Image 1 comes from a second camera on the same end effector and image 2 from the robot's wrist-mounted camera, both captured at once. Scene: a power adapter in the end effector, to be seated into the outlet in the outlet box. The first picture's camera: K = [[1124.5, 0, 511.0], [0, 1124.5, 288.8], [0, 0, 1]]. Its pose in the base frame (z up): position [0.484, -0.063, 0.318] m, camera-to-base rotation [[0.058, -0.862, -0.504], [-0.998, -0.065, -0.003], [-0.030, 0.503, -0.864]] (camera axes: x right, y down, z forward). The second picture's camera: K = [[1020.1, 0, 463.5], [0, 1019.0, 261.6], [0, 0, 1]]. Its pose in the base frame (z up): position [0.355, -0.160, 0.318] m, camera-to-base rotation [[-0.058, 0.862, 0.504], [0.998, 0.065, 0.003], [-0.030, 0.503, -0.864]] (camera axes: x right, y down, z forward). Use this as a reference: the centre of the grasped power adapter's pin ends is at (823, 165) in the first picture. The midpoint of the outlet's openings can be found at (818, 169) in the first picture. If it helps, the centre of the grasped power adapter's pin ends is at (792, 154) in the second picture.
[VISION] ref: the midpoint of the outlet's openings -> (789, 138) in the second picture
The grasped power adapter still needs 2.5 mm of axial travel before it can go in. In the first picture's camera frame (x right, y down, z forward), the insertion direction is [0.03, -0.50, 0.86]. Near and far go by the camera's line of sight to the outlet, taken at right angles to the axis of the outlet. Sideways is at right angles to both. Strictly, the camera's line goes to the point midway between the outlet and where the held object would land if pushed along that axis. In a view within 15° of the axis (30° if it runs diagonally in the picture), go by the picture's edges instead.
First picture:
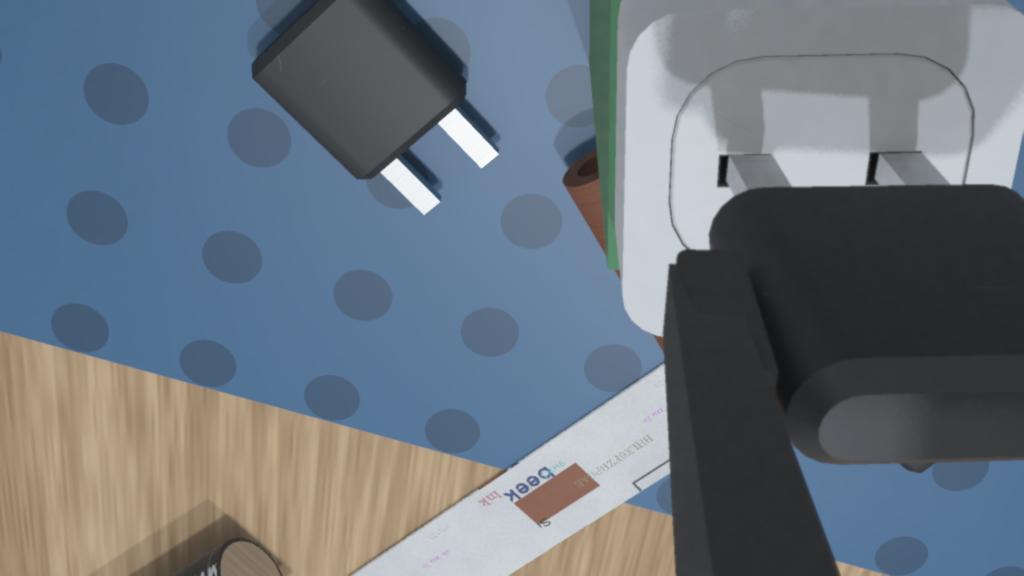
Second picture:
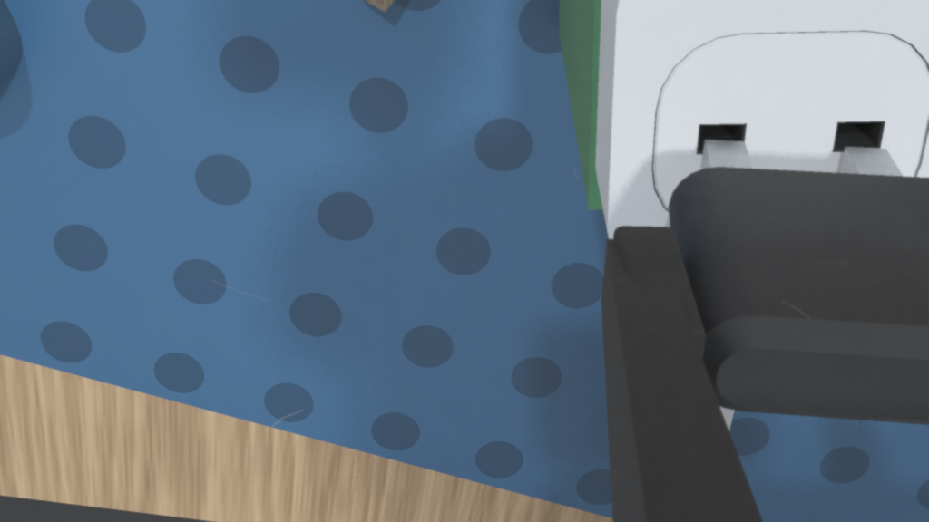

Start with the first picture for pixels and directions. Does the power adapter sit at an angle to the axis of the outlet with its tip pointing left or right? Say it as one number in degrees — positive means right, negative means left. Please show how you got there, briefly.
Tip at (823, 165)
50 mm back along its center line: (956, 355)
If it were straight, that would be at (920, 355)
The difference has a component of 31.7 px right
At about 9.77 px/mm, that's 31.7 / 9.77 = 3.2 mm
Its rear end leans asin(3.2 / 50) = 4° that way, so its tip points left
Answer: -4
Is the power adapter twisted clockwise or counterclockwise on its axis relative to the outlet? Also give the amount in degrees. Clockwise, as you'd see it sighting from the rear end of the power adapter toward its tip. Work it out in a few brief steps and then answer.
Across its tip, its midline runs from (727, 166) to (918, 164)
Matched to the outlet, that would run from (726, 170) to (919, 160)
So it's rolled about 2° clockwise
Answer: clockwise, 2°
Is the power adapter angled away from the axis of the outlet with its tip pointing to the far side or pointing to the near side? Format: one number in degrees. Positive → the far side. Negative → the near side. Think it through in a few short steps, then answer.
If it were straight, the power adapter would be seen about 27° from end-on
It's seen about 30° from end-on
Its rear end leans 30 - 27 = 3° to the far side, so its tip points to the near side
Answer: -3
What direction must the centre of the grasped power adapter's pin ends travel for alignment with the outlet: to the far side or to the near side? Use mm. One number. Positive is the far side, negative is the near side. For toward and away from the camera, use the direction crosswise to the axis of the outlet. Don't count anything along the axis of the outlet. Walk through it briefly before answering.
The first picture: tip at (823, 165), outlet at (818, 169)
The second picture: tip at (792, 154), outlet at (789, 138)
Let g be the gap along the axis, d the offset away from the first picture's camera, and s the offset to the right in the first picture
s ≈ 0.9 mm
In the first picture it looks -0.2 mm out along the axis: 0.46 g + 0.89 d = -0.2
In the second picture it looks 2.5 mm out along the axis: 0.47 g - 0.88 d - 0.08 s = 2.5
Solving: g = 2.6 mm, d = -1.6 mm
Answer: 1.6
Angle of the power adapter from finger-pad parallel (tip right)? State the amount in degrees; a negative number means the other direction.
-4
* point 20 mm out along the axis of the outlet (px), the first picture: (849, 231)
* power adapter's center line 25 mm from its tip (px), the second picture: (822, 227)
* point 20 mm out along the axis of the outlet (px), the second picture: (823, 192)
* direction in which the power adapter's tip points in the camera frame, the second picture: [0.11, -0.50, 0.86]
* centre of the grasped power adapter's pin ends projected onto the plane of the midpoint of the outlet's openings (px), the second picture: (788, 148)
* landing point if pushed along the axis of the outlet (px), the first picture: (819, 158)
